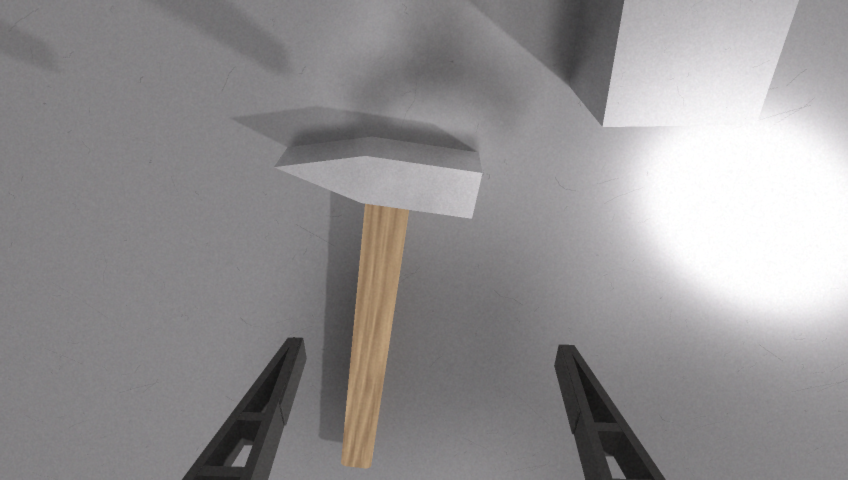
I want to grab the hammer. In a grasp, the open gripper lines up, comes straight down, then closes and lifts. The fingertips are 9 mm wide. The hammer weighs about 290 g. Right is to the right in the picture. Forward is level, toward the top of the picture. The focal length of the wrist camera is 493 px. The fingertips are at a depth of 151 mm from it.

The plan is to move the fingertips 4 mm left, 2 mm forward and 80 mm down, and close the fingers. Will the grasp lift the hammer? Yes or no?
No

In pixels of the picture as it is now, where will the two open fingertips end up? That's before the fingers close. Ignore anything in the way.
[337, 213] and [511, 217]

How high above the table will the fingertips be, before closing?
19 mm

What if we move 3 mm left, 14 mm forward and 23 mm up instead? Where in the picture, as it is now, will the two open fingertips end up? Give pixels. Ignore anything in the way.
[263, 373] and [568, 381]

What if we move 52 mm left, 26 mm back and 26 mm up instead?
[119, 470] and [380, 478]

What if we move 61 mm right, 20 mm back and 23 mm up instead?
[507, 460] and [778, 468]

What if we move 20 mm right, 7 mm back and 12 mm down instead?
[374, 339] and [604, 345]
